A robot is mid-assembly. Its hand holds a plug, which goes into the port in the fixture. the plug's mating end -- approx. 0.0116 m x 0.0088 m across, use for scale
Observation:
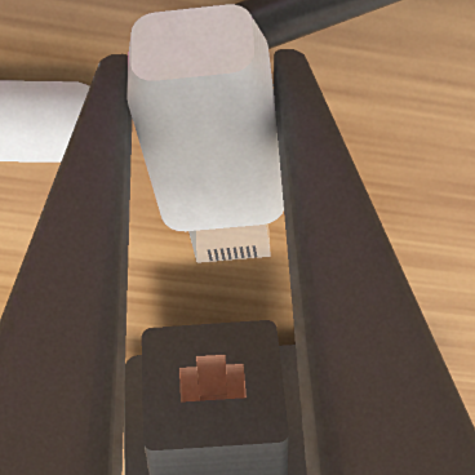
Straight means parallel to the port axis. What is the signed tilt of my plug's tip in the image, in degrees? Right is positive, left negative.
5°

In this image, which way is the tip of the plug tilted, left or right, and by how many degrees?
Right, 5 degrees

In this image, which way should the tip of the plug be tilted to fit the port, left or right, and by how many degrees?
Left, 5 degrees

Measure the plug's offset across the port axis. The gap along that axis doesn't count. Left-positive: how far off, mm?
-4.9 mm

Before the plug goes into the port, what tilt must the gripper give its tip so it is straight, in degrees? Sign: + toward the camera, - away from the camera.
+6°

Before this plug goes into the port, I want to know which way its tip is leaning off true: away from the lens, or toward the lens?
Away from the lens

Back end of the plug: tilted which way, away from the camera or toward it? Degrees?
Toward the camera, 6°
